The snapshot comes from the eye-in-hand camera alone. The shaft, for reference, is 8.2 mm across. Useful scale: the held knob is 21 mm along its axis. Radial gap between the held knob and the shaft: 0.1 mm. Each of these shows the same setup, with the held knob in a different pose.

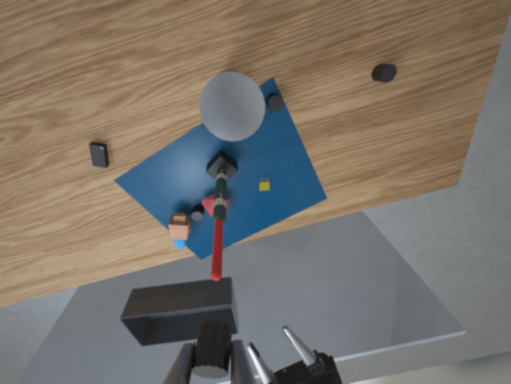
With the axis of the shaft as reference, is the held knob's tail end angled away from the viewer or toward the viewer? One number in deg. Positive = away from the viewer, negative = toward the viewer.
3
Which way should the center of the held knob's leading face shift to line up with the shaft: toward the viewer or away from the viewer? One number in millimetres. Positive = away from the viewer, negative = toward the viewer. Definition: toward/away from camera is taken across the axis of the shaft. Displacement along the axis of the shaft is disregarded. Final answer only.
0.5
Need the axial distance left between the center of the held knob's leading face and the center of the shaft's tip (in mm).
34.2 mm

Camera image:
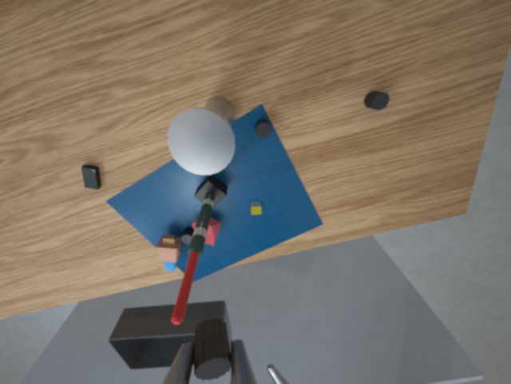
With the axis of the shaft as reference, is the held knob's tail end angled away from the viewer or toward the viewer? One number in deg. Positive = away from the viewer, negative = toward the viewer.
-6
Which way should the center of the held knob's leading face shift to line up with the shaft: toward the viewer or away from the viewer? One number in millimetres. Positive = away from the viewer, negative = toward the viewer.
20.6
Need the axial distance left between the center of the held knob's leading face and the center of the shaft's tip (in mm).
12.5 mm

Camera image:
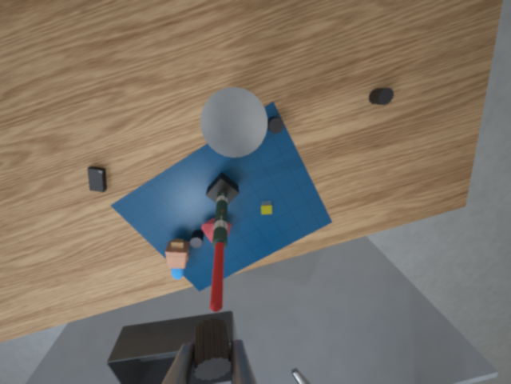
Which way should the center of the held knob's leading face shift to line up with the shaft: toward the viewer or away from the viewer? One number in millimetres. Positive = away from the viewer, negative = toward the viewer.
-4.6
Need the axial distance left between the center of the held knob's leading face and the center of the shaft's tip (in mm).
9.3 mm

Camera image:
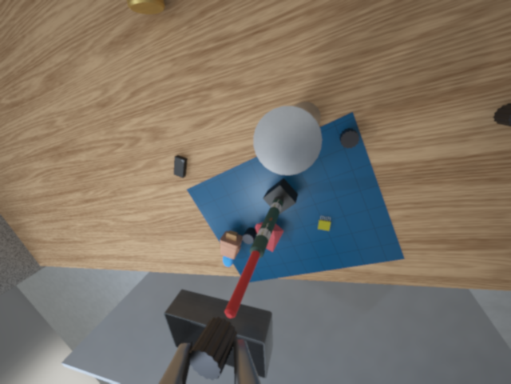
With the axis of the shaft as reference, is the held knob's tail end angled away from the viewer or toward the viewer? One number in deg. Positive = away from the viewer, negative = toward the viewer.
-7
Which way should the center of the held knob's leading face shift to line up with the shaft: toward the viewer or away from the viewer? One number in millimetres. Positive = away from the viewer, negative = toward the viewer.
7.5
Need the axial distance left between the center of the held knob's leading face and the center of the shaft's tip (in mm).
13.9 mm

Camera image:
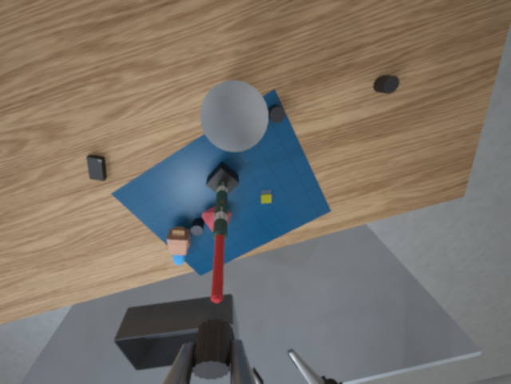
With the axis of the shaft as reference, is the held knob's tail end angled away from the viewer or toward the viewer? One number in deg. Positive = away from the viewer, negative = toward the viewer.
-1
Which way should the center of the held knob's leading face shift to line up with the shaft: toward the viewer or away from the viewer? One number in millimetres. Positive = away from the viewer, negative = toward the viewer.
-1.6
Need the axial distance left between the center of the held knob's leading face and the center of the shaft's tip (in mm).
16.7 mm

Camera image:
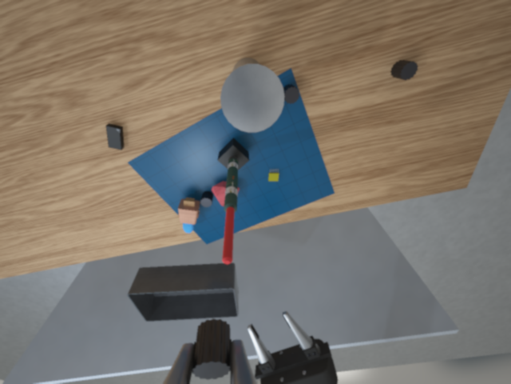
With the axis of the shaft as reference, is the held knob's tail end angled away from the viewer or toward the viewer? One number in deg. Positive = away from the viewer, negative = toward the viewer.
-7
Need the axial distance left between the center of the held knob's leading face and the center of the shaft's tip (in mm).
47.1 mm

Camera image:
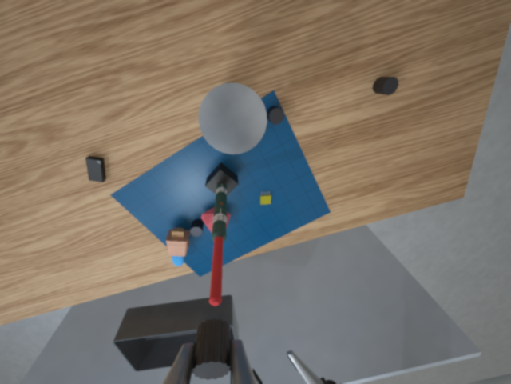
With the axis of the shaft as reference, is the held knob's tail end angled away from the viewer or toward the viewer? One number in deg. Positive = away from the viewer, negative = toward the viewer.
0
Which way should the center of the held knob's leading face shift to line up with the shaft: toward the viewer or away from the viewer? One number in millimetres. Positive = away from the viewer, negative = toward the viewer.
0.0
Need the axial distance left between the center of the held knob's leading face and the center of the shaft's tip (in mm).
15.7 mm

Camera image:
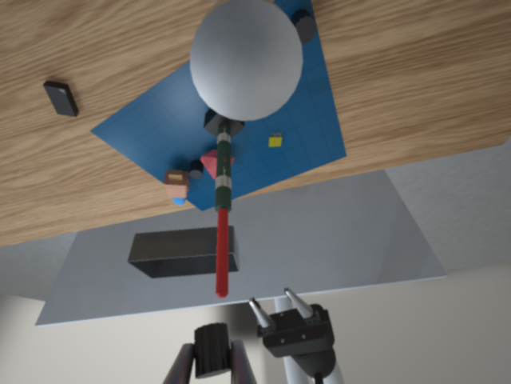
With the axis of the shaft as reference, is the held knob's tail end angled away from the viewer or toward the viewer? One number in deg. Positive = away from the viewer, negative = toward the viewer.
-8
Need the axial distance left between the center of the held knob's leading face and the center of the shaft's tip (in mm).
15.8 mm
